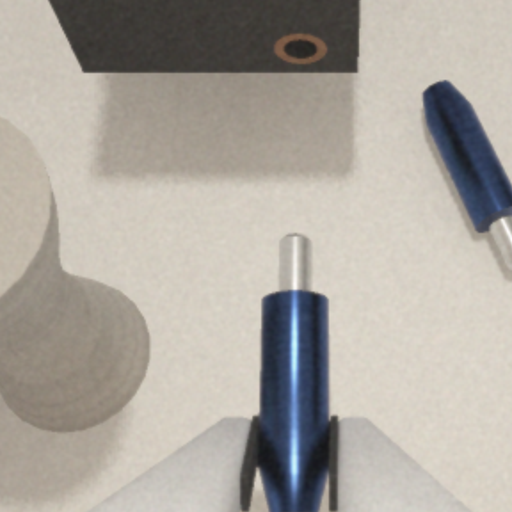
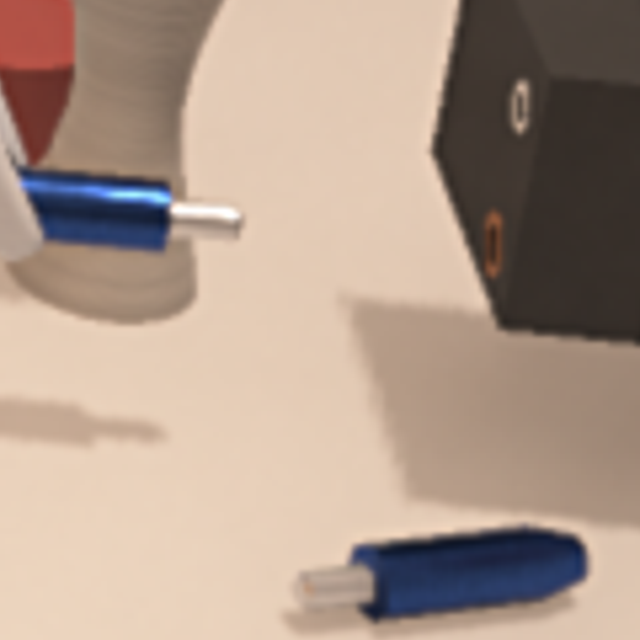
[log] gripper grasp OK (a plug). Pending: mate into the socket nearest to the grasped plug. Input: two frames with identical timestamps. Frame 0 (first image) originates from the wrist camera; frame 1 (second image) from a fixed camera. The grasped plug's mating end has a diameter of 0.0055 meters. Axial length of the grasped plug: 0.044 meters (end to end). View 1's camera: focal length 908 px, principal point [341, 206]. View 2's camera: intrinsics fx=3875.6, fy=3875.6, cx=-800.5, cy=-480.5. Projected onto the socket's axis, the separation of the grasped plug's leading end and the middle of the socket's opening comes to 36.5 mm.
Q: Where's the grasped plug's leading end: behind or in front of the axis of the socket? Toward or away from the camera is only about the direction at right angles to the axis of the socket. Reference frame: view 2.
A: Behind
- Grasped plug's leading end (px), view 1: [295, 237]
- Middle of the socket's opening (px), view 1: [300, 49]
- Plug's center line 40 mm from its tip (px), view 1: [294, 487]
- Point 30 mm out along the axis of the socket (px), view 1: [297, 199]
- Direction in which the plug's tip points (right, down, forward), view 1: [-0.02, -0.91, 0.41]
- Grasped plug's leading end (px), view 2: [239, 223]
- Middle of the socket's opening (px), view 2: [493, 244]
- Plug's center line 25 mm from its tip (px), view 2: [67, 207]
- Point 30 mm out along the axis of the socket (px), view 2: [285, 222]
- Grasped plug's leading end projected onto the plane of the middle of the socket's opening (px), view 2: [491, 249]
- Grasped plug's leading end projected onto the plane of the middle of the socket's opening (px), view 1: [299, 52]
